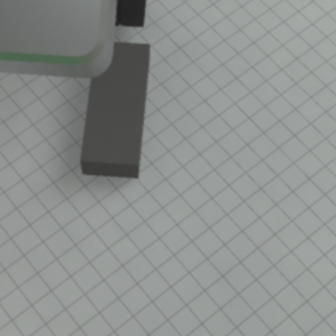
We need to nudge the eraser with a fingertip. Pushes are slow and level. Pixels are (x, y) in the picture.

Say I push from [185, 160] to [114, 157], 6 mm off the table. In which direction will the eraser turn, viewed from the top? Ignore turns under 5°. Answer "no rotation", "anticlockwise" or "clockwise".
clockwise

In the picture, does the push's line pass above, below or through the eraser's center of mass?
Below it

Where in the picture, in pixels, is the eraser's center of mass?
[116, 107]

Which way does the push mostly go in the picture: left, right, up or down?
left
